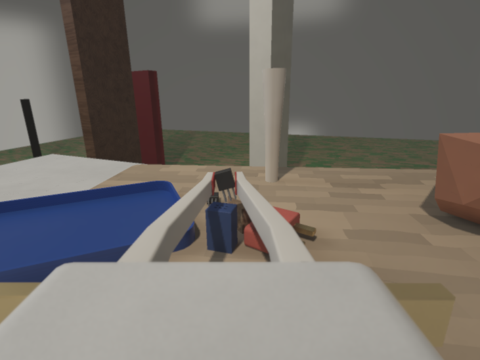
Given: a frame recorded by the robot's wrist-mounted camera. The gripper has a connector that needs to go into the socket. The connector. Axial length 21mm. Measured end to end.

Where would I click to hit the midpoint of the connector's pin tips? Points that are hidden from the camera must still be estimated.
[230, 199]
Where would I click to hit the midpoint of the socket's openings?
[221, 206]
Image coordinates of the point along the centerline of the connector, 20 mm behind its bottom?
[223, 172]
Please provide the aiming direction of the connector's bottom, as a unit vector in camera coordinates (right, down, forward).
[0.28, 0.95, 0.17]
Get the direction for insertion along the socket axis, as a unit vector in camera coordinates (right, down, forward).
[0.03, 0.96, 0.28]
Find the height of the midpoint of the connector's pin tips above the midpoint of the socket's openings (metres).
0.003 m
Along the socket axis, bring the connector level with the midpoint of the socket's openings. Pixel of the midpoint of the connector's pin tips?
[231, 203]
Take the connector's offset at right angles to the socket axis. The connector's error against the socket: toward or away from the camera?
Away
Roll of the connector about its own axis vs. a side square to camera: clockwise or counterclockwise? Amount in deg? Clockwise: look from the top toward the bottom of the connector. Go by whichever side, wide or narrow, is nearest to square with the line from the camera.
Can't tell exactly from this view: somewhere between 37 degrees clockwise and 4 degrees counterclockwise. I'd look again from closer, or from another side.
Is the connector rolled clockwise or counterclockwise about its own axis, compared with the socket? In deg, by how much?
Can't tell exactly from this view: somewhere between 10 degrees counterclockwise and 51 degrees counterclockwise. I'd look again from closer, or from another side.
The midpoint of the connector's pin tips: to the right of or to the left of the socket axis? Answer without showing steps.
Right
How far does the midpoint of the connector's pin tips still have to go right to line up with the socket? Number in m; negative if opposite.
-0.007
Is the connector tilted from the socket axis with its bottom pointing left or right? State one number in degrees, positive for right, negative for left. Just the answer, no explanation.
+15
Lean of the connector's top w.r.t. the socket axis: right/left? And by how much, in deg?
Left, 15 degrees
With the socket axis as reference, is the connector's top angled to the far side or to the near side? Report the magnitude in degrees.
Far side, 6 degrees
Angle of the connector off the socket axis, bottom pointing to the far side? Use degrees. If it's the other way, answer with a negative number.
-6
